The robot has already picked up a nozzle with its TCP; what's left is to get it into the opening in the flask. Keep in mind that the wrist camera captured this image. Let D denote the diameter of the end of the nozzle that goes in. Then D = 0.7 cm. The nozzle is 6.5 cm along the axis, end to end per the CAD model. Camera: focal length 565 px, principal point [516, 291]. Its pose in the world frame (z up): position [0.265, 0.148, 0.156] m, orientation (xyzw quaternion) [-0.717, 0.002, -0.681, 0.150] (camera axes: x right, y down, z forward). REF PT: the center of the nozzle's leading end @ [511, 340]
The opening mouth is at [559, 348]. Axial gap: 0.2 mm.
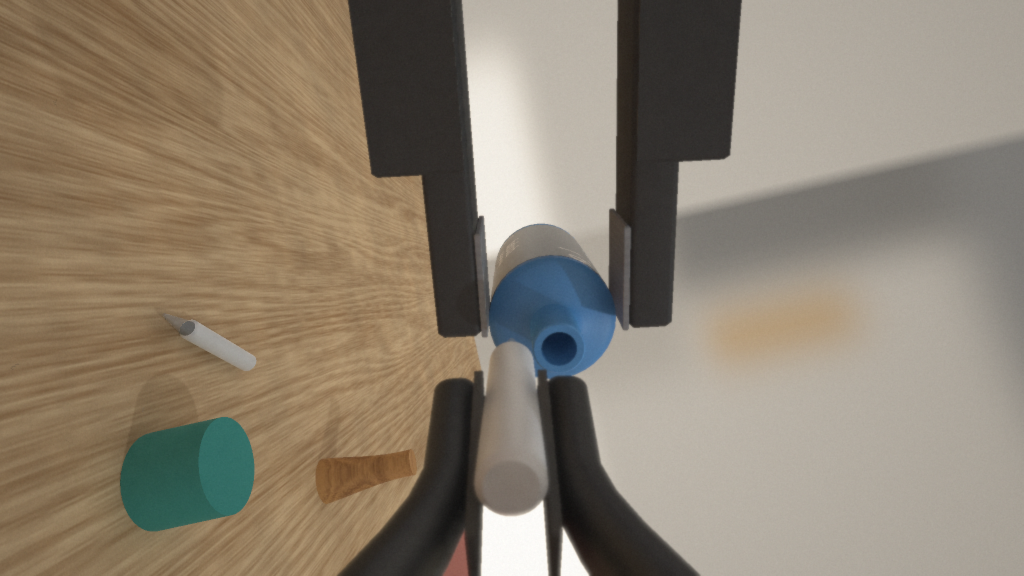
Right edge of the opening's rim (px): [577, 346]
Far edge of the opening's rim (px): [560, 365]
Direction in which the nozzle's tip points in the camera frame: [-0.01, -0.19, 0.98]
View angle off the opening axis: 21 deg
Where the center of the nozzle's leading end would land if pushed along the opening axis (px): [511, 340]

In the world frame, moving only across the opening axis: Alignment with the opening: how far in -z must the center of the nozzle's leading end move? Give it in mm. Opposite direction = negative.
-10.5

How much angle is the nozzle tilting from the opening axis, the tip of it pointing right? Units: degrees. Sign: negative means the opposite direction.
0

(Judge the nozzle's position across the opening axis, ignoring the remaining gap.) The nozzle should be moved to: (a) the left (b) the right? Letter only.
b

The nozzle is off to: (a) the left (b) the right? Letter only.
a

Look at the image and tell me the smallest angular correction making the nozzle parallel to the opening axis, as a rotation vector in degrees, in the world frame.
[0, -1, 4]

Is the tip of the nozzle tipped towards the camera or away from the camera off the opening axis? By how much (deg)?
4 deg away

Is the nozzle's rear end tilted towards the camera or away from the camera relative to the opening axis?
Towards

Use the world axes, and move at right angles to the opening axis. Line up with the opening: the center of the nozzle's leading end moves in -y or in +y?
-y

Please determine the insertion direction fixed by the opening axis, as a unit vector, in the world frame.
[0.89, 0.45, 0.02]

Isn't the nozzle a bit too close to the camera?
Yes

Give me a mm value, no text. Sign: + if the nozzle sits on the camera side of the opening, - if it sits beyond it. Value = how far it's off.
3.5
